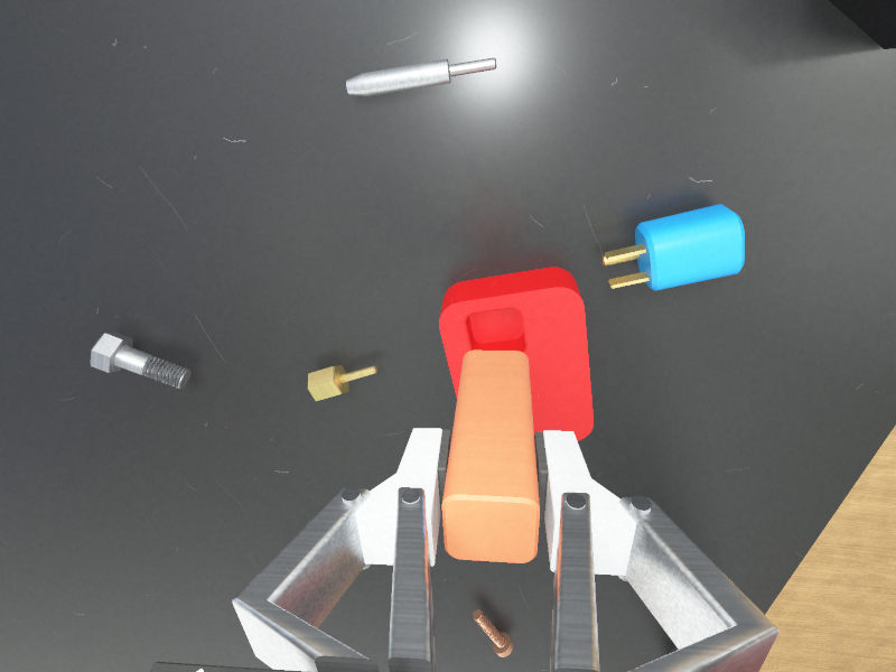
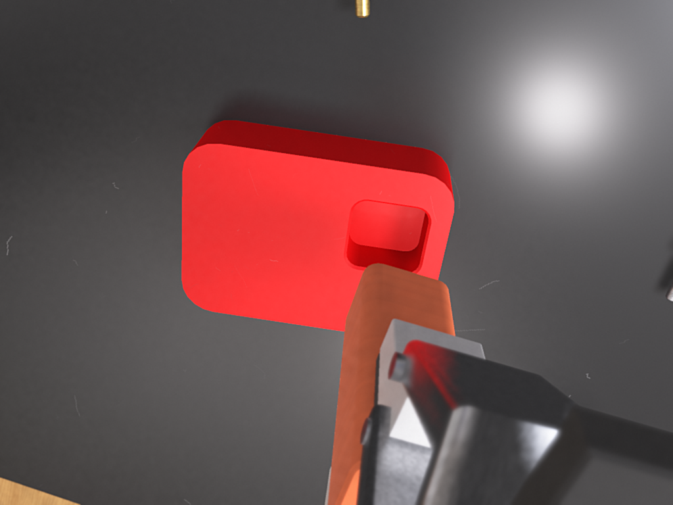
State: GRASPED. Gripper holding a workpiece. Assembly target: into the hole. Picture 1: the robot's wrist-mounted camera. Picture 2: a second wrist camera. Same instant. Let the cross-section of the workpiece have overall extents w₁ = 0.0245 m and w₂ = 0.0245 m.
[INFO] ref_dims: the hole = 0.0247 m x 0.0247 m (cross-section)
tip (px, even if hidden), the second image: (396, 306)
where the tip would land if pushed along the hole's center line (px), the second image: (397, 241)
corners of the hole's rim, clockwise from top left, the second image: (354, 199), (431, 211), (417, 276), (344, 265)
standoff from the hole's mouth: 37.5 mm
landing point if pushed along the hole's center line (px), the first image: (495, 328)
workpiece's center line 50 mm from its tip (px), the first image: (492, 472)
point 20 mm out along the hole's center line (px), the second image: (385, 271)
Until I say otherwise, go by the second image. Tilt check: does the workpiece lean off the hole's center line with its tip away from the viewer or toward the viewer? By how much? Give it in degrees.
away, 1 deg
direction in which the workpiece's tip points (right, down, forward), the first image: [0.10, -0.49, 0.87]
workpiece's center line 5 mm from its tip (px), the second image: (396, 316)
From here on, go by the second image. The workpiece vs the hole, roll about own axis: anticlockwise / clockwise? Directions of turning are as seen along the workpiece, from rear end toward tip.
clockwise
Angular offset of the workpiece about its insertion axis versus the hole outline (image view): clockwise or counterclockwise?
clockwise
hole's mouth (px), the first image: (496, 335)
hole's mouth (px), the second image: (386, 239)
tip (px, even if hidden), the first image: (495, 376)
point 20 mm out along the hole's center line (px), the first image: (496, 359)
